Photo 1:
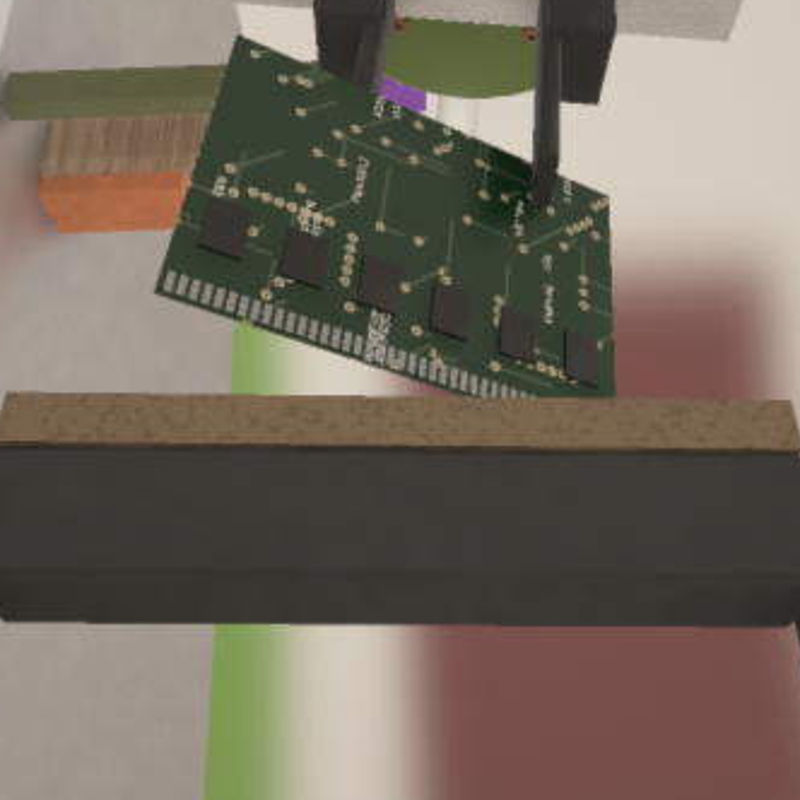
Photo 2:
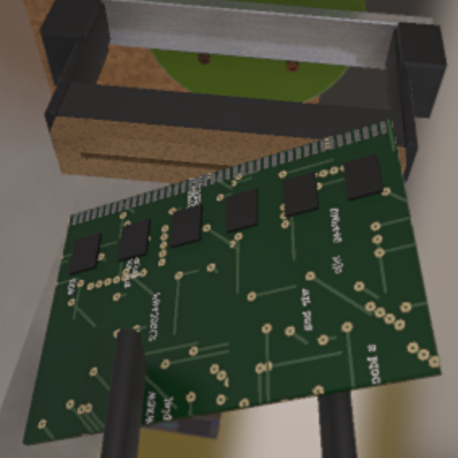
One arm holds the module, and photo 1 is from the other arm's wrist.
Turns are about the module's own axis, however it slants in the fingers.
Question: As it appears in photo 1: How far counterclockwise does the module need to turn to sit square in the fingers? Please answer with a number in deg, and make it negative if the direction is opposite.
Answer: 25.6
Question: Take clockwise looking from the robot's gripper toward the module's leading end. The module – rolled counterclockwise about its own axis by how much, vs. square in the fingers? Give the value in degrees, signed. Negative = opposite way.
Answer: 25.6
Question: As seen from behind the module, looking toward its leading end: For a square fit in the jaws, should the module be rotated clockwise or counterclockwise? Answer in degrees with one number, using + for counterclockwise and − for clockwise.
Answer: -25.6
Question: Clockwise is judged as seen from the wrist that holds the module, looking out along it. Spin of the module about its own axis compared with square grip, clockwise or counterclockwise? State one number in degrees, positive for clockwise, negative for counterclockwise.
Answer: -25.6
